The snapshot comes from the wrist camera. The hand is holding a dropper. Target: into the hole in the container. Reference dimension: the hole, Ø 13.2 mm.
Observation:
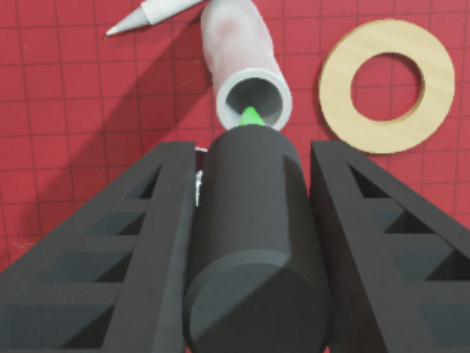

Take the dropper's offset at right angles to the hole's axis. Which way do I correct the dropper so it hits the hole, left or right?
right
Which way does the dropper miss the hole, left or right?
left
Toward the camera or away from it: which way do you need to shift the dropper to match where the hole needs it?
Away
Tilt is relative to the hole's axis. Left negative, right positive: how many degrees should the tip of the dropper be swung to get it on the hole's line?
-3°
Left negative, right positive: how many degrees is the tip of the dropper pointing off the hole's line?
3°
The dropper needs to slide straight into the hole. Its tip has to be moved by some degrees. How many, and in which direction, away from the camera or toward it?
3 degrees, toward the camera.
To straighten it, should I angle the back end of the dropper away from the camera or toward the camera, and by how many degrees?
Away from the camera, 3 degrees
